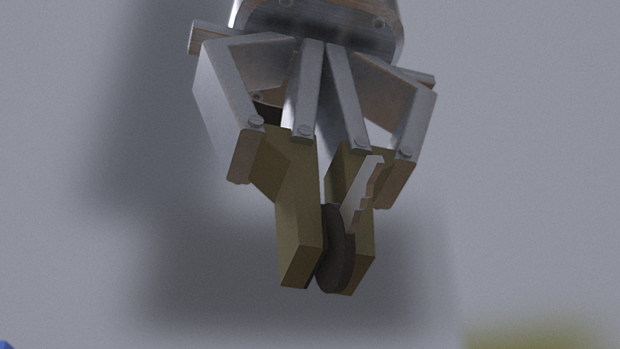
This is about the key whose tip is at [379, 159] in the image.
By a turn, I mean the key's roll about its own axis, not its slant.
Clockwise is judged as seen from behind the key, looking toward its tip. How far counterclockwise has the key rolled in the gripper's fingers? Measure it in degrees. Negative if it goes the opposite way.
-9.8
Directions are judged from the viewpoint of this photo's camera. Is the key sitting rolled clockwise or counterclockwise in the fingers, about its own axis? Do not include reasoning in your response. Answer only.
counterclockwise
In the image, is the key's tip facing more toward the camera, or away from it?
toward
